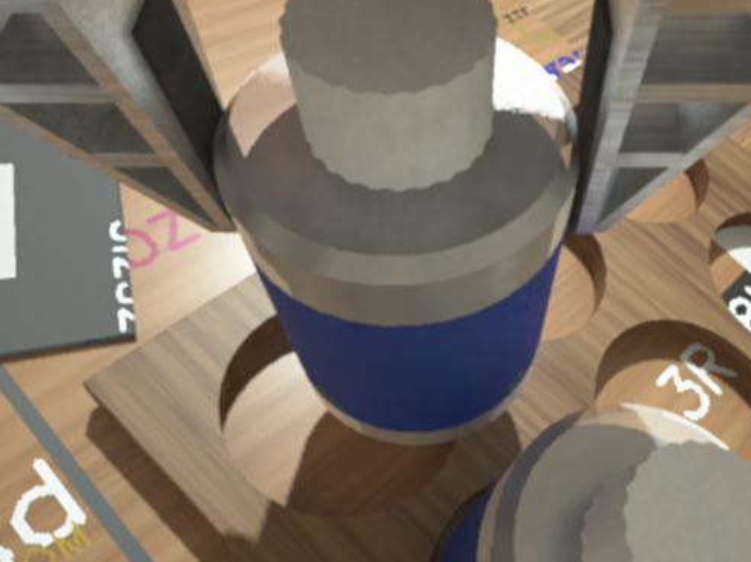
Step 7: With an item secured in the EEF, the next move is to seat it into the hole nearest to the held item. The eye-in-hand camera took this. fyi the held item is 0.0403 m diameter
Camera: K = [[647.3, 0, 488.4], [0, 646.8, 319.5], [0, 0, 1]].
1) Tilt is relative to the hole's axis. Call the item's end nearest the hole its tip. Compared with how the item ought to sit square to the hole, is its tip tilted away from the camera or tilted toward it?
Away from the camera
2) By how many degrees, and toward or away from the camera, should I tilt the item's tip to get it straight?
1.6 degrees, toward the camera.
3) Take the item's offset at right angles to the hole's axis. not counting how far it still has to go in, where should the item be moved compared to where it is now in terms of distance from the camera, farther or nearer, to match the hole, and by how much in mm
nearer, 7.4 mm
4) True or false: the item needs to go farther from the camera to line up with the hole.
False
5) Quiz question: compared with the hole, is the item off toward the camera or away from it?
Away from it
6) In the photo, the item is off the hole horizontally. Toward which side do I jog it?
The left side
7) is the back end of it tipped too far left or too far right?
left
